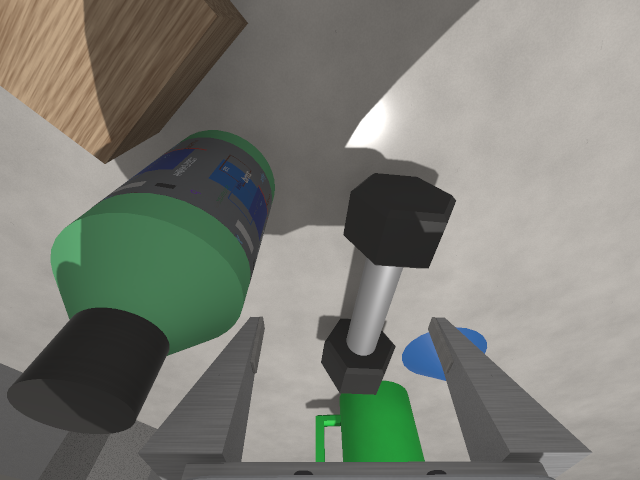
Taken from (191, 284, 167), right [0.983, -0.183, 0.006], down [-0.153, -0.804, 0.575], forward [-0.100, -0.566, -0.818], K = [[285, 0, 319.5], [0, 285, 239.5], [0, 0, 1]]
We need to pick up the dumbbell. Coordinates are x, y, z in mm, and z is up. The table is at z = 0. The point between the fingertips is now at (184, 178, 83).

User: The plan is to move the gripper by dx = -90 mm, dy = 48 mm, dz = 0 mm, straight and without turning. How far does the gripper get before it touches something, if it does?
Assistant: About 4 mm

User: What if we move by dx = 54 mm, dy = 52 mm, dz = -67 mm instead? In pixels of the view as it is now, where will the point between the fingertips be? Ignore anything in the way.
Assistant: (425, 141)

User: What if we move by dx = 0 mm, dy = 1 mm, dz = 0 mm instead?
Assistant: (346, 321)
